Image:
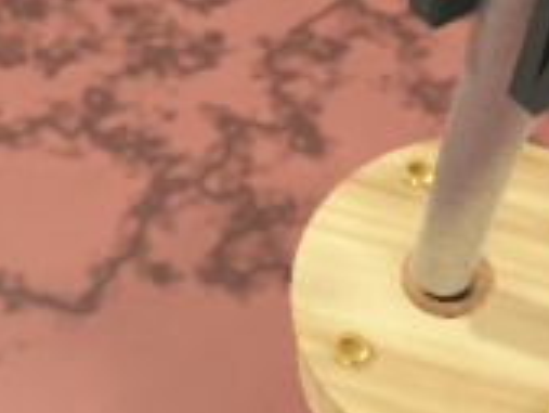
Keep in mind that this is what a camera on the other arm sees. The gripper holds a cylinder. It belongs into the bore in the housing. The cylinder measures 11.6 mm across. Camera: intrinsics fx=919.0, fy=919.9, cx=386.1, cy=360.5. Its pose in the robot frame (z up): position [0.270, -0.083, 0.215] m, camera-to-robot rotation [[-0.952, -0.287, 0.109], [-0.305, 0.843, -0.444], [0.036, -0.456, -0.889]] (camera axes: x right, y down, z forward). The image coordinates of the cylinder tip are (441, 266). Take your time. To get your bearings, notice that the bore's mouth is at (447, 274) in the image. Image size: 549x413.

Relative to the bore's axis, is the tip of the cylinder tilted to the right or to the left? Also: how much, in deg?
Left, 5°

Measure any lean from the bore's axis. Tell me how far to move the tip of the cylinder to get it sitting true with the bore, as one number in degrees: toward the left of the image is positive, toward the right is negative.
-5°

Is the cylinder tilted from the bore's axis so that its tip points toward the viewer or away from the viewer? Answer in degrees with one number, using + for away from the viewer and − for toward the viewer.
4

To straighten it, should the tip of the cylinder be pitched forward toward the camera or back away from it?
The tip should be pitched forward toward the camera.

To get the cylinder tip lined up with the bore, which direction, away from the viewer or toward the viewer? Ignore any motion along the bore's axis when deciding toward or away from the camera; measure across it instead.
Away

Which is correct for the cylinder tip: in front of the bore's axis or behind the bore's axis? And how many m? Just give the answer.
In front, 0.005 m

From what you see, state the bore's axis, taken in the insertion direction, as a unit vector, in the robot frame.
[0.00, 0.00, -1.00]

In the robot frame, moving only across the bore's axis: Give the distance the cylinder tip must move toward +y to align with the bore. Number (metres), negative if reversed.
-0.005

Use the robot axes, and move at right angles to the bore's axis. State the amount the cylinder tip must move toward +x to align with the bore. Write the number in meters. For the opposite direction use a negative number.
-0.001

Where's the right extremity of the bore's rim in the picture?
(478, 279)

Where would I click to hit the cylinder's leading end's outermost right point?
(472, 273)

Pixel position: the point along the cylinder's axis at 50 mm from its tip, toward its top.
(503, 81)

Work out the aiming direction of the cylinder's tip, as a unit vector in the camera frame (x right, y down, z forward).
[-0.10, 0.39, 0.92]

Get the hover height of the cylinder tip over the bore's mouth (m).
0.010 m

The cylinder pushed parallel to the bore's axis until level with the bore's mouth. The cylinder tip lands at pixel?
(436, 294)

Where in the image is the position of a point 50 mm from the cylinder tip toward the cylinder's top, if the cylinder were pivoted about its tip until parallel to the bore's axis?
(475, 57)

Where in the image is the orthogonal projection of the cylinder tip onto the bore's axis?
(452, 246)
